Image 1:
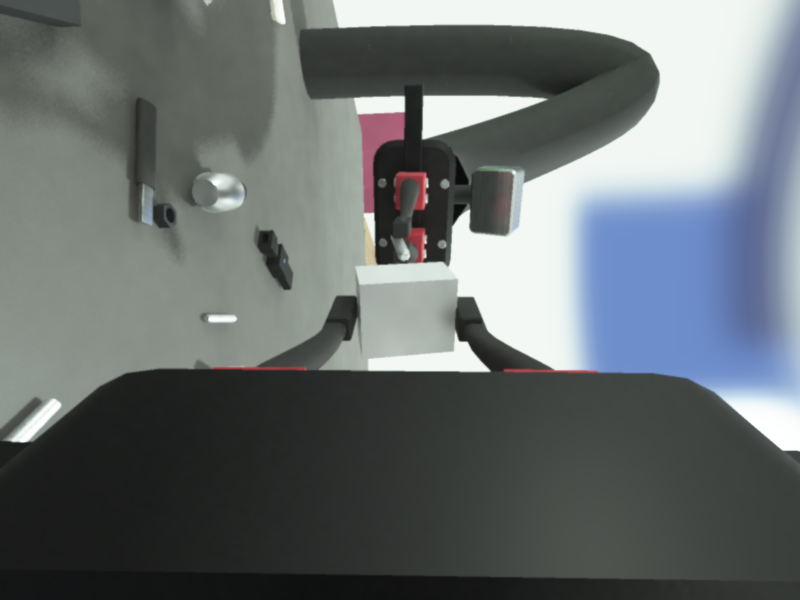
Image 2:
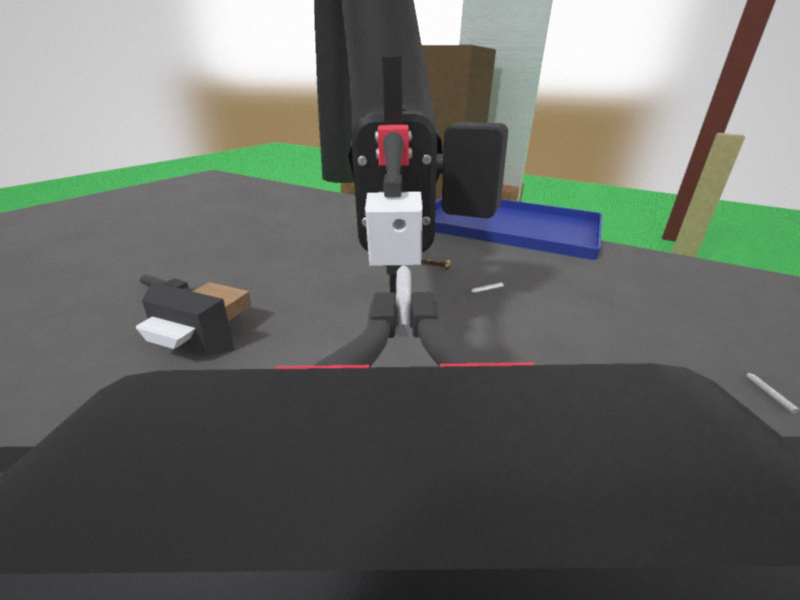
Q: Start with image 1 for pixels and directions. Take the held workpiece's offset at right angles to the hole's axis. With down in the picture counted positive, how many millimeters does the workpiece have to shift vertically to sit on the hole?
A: 1.4 mm
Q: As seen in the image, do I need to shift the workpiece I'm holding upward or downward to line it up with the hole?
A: downward
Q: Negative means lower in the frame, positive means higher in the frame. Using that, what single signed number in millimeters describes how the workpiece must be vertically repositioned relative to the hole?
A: -1.4 mm
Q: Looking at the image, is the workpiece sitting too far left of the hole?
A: No
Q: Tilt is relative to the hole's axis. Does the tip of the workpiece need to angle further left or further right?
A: Further right
